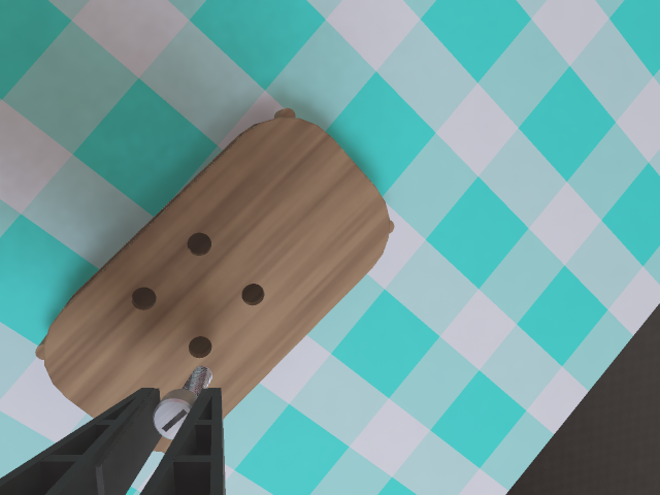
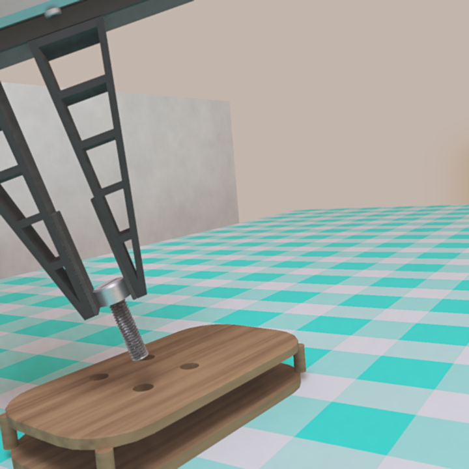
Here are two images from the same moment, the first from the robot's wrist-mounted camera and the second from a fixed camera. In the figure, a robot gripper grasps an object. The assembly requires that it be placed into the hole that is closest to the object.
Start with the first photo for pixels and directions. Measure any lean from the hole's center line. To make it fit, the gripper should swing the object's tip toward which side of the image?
Left
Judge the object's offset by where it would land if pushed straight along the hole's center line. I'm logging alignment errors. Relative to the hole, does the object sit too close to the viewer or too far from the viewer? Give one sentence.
It sits too far from the viewer.
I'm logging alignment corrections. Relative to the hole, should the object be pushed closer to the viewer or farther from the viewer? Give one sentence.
It should be pushed closer to the viewer.
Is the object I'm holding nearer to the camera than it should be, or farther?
It's farther than it should be.
